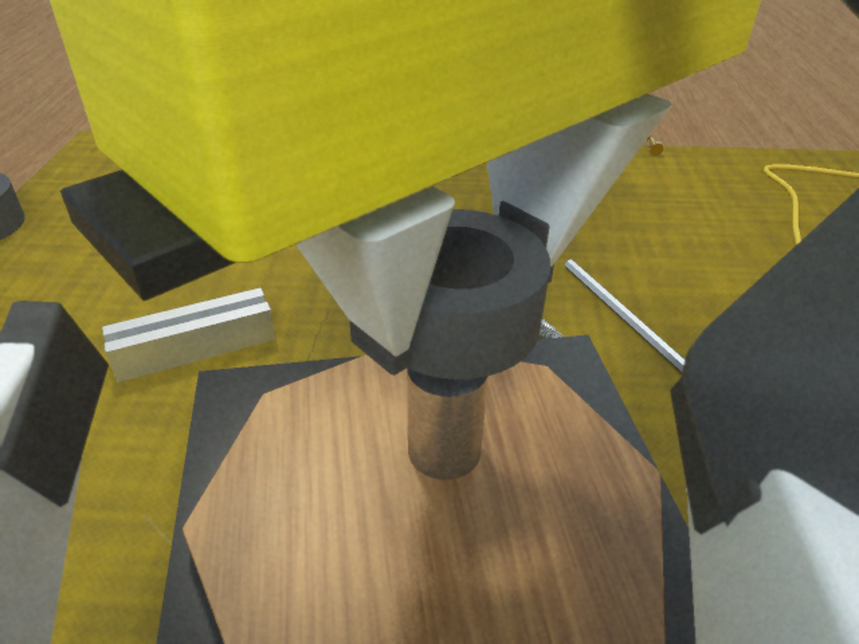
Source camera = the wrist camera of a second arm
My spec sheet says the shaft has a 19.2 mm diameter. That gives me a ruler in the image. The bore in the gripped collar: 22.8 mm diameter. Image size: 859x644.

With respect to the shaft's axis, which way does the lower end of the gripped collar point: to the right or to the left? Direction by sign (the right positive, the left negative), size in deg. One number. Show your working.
Lower end at (454, 320)
10 mm back along its center line: (456, 284)
If it were straight, that would be at (456, 284)
The difference has a component of 0.3 px to the right
At about 4.72 px/mm, that's 0.3 / 4.72 = 0.1 mm
Its upper end leans asin(0.1 / 10) = 1° that way, so its lower end points to the left
=> -1
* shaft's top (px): (447, 367)
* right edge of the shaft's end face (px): (488, 369)
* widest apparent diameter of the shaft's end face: 82 px
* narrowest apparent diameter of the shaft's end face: 56 px
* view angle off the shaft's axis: 47°
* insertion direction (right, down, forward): [0.00, 0.77, 0.64]
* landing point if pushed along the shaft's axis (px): (452, 364)
